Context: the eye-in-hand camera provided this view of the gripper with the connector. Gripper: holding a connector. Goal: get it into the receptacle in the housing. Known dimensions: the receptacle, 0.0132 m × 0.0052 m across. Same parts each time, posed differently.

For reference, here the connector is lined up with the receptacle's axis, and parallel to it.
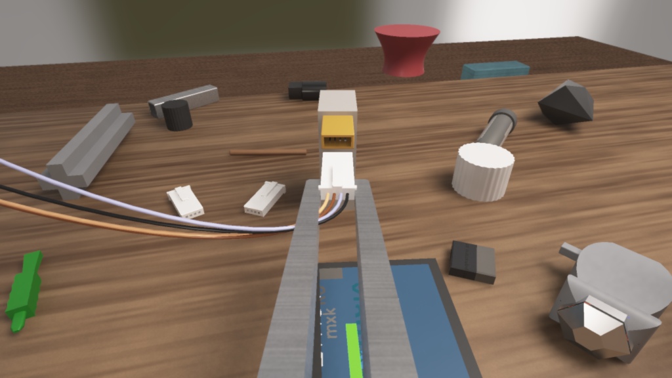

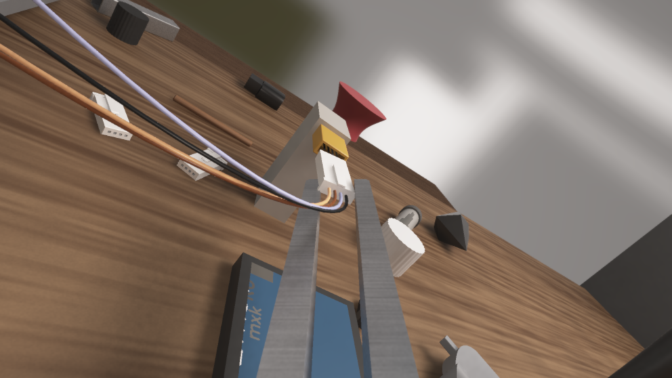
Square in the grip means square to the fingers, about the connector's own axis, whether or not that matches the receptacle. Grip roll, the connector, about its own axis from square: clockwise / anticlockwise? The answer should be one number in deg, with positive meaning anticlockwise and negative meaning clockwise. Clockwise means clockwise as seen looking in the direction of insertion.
-29
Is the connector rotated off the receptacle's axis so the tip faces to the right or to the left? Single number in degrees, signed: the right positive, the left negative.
-2
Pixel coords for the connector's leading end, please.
(330, 159)
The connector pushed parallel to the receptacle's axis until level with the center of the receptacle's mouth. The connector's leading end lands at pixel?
(328, 150)

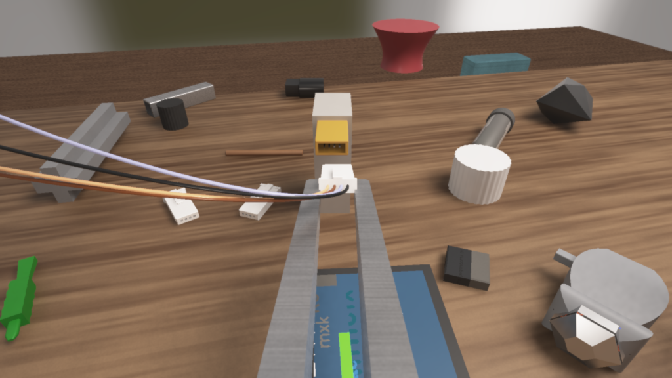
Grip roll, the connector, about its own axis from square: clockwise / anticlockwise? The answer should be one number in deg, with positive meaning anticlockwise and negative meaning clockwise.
0
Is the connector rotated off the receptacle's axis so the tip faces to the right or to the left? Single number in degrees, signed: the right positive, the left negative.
0
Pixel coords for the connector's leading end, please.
(336, 169)
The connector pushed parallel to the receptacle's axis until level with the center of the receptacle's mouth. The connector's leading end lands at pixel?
(336, 155)

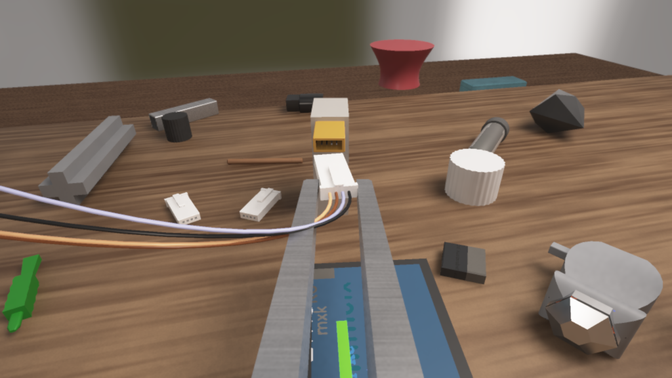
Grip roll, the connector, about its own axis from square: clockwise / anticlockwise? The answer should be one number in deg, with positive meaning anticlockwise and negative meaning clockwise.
0
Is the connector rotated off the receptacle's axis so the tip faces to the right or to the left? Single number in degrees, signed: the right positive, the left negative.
-9
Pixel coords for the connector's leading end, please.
(328, 159)
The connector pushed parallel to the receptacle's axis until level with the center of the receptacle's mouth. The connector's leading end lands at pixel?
(329, 141)

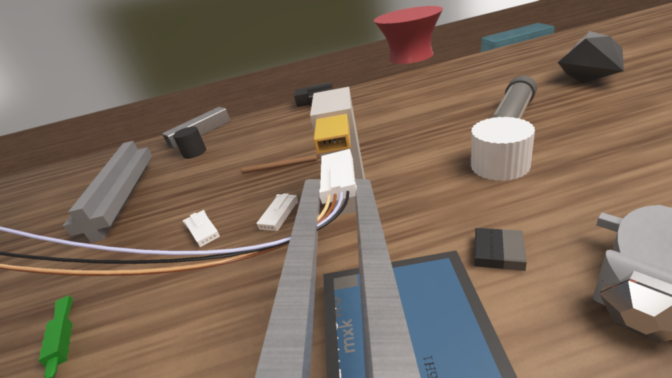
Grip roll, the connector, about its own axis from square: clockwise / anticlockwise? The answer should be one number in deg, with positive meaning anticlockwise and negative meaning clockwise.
15
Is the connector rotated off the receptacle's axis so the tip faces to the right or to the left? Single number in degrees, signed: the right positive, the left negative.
-1
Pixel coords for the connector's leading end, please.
(337, 156)
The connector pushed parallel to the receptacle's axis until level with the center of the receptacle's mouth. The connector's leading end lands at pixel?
(337, 149)

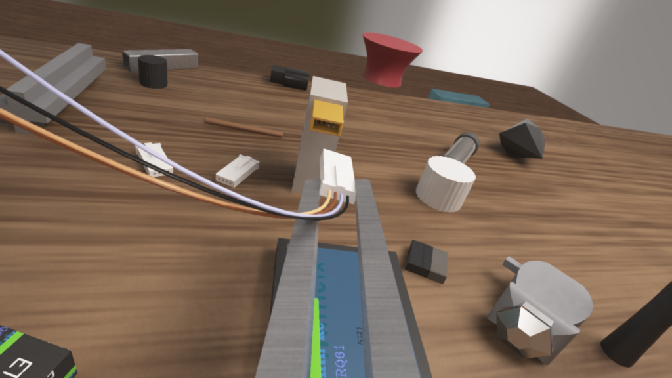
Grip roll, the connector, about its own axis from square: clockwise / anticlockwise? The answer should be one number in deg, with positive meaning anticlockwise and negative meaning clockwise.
-20
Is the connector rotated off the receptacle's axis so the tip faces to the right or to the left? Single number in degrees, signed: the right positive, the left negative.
-2
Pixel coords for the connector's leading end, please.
(335, 157)
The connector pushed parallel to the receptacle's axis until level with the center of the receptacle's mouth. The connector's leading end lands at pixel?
(334, 133)

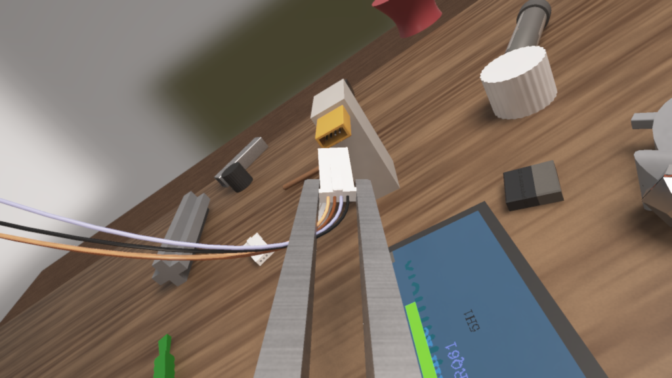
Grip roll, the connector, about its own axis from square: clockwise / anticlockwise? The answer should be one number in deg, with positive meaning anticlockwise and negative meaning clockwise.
0
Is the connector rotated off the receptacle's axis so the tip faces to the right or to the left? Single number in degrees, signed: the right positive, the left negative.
-5
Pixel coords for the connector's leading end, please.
(332, 152)
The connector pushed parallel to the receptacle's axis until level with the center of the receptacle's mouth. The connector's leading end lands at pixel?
(333, 137)

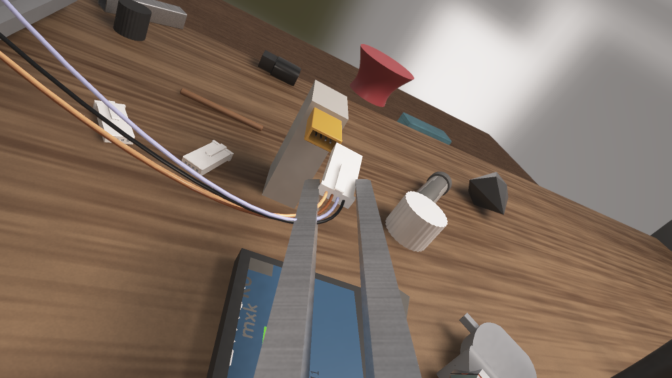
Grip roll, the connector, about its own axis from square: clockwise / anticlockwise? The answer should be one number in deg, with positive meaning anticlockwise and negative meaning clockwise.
-27
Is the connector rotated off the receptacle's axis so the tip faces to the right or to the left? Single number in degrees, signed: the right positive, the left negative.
10
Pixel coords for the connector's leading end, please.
(347, 152)
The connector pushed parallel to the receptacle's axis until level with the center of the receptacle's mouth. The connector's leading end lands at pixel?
(346, 144)
